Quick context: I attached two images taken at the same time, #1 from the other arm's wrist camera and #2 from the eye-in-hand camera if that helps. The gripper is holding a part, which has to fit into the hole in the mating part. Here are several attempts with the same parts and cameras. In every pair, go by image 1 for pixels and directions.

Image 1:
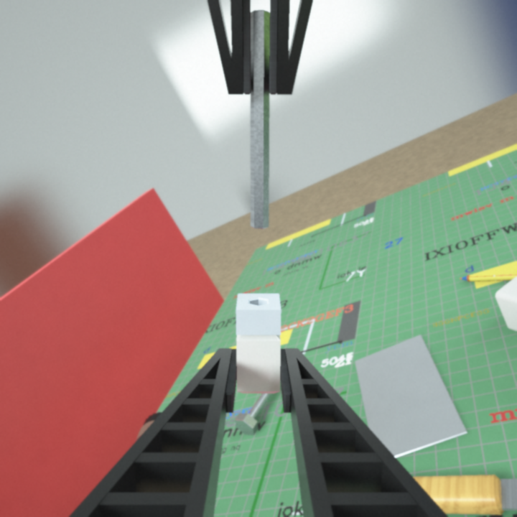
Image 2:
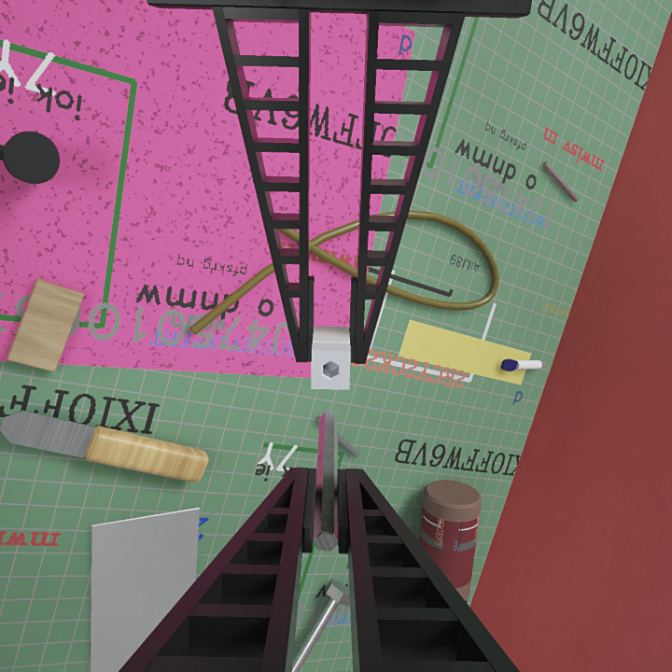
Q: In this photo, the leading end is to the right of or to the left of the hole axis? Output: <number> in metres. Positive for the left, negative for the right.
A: -0.0003
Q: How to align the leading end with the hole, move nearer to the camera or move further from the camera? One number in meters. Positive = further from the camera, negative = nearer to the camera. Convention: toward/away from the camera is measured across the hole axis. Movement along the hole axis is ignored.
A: -0.0061
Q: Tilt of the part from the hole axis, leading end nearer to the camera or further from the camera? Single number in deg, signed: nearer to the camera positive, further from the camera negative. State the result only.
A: 0
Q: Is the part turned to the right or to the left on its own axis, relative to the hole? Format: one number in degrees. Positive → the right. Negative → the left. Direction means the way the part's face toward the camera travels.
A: 22
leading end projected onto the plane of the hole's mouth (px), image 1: x=259, y=293
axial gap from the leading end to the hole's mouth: 0.0180 m

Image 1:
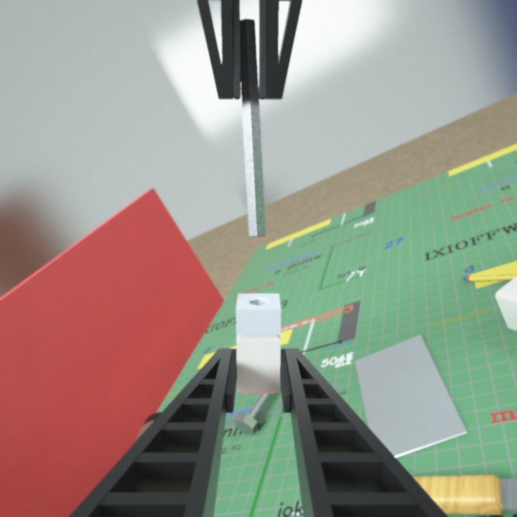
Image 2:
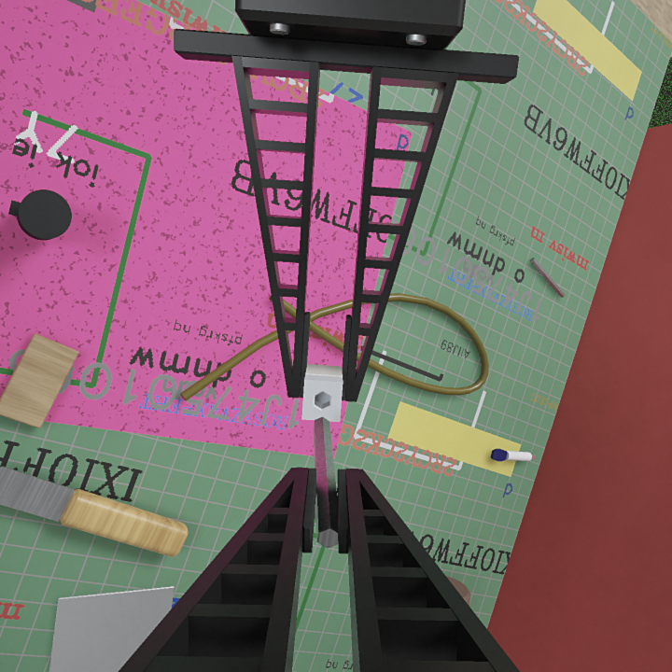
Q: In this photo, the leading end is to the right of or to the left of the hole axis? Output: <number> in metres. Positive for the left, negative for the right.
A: 0.0002
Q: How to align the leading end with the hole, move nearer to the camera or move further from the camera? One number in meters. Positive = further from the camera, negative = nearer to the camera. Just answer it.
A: -0.0019
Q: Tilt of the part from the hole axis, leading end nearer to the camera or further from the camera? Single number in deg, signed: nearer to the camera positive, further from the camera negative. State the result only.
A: 7
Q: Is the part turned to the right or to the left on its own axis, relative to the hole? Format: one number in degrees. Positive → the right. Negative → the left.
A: -3
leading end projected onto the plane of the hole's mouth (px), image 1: x=257, y=298
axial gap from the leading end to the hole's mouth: 0.0167 m

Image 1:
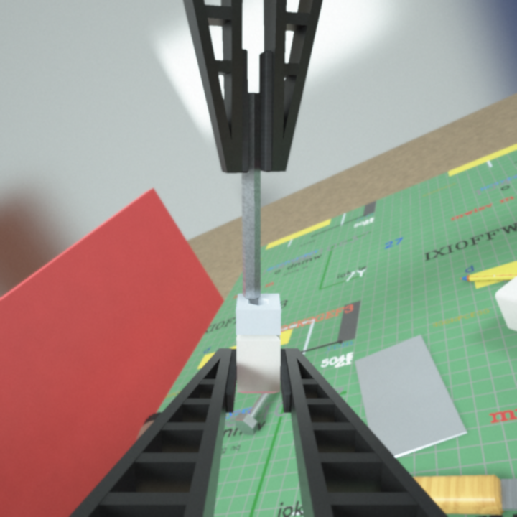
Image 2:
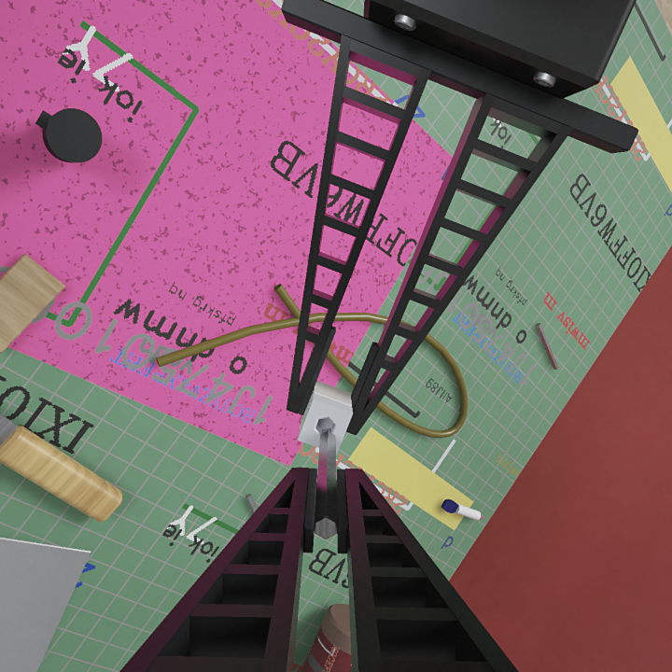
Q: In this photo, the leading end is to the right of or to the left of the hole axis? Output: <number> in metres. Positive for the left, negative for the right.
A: 0.0018
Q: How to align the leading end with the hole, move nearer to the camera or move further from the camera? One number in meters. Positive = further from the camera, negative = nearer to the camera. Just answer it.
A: -0.0027
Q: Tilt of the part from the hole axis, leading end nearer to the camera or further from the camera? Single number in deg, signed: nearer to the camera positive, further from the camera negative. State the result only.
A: 0
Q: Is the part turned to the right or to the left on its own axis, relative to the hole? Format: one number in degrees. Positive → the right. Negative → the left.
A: 19
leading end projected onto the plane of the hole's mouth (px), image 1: x=251, y=297
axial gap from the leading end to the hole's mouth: 0.0002 m

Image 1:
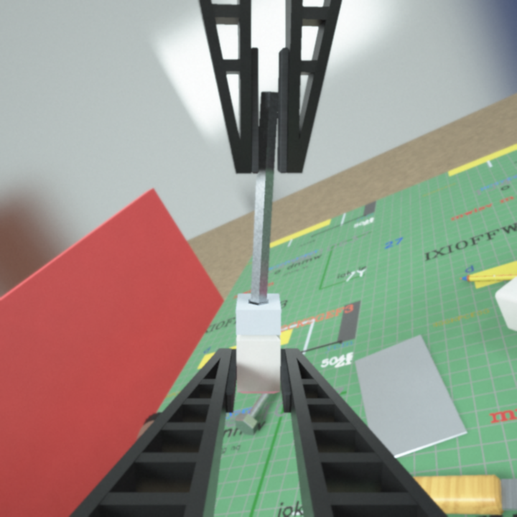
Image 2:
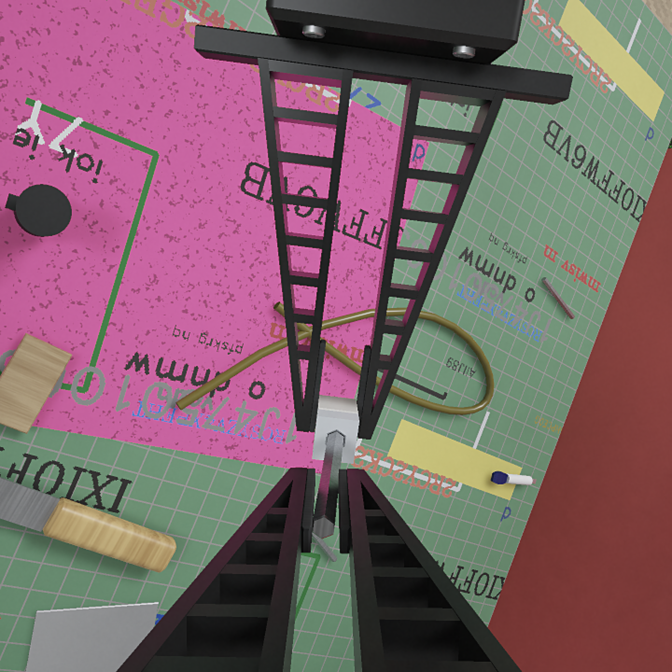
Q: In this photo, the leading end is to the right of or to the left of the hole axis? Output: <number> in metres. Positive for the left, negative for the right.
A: 0.0000
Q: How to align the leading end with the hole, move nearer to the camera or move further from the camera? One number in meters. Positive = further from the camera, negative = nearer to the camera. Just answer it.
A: 0.0002
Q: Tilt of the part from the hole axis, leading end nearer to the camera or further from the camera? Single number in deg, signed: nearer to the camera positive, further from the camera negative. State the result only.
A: 0
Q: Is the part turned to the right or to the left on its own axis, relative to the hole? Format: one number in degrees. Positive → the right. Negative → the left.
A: 0
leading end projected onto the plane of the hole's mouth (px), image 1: x=258, y=301
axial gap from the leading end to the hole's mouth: 0.0002 m
